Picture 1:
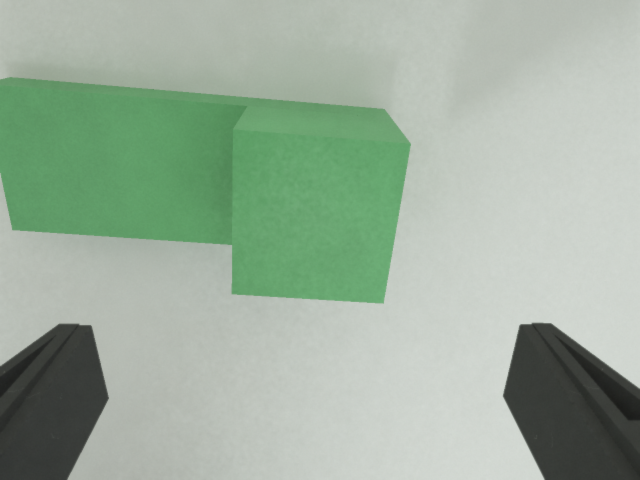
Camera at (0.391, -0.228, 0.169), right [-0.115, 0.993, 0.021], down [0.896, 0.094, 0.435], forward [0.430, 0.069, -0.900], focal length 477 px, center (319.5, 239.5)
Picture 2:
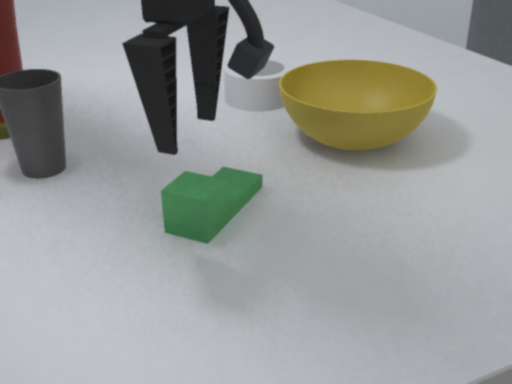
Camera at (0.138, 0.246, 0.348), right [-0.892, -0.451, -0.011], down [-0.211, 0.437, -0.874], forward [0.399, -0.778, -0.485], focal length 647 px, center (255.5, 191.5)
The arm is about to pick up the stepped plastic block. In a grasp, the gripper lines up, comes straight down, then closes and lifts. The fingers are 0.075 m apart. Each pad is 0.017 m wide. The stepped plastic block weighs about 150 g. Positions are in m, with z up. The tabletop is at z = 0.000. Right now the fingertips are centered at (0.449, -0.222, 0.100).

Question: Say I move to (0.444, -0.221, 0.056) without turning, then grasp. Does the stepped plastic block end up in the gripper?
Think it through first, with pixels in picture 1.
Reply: Open fingertips: (169, 235) and (454, 236)
Their height above the table: 0.056 m
Way in: clear.
Between the pads: nothing. They close 0.008 m short of it.
Answer: No

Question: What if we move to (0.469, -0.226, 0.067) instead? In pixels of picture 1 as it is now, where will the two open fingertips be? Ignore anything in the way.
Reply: (142, 336) and (427, 335)

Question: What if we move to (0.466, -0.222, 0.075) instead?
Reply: (147, 350) and (451, 349)

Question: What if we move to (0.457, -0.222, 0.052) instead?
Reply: (170, 272) and (437, 272)

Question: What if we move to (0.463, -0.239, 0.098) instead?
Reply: (20, 408) and (402, 405)

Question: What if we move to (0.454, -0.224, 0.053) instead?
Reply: (162, 262) and (432, 262)

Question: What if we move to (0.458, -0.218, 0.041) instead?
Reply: (195, 257) and (442, 258)

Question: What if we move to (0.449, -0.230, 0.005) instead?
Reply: (181, 185) and (388, 186)

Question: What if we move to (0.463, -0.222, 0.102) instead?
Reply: (102, 428) and (493, 425)
